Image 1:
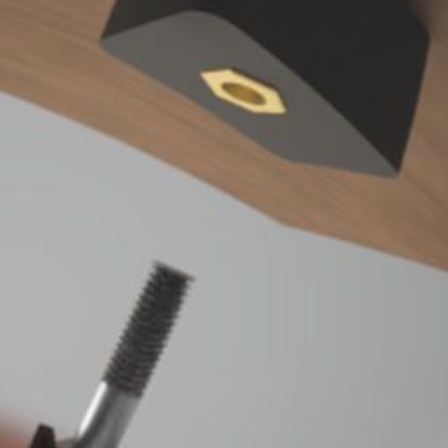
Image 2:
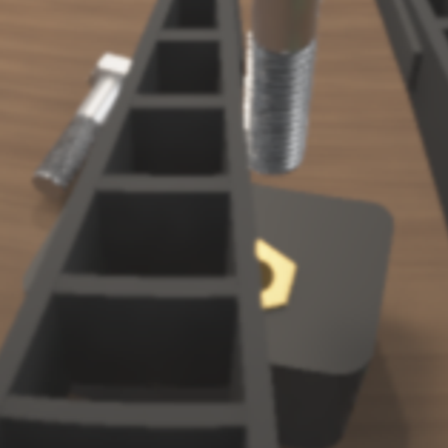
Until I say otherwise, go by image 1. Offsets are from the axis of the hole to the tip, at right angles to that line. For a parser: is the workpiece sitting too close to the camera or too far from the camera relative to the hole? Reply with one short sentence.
It is too close to the camera.
